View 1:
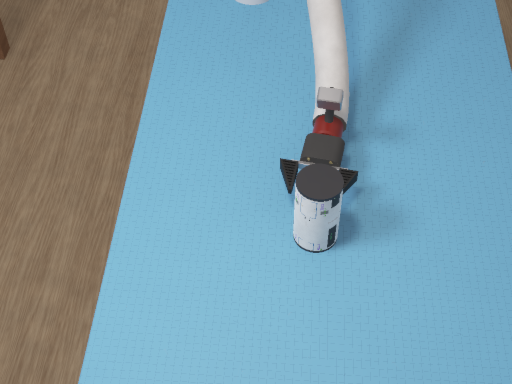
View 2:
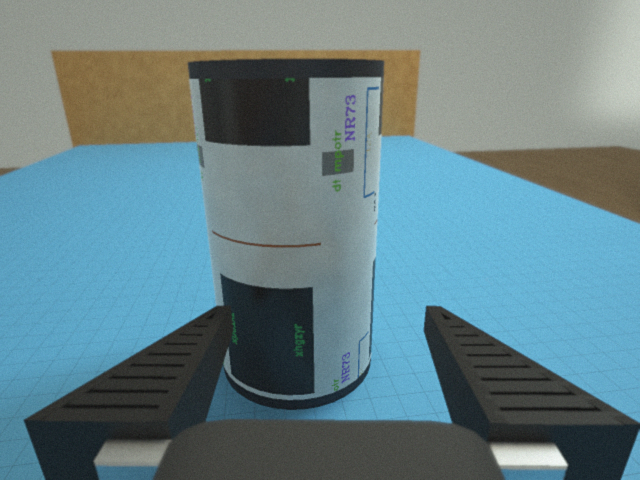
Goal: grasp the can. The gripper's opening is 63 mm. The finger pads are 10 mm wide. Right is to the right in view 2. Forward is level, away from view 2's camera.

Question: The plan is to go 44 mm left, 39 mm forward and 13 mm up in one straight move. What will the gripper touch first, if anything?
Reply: The can
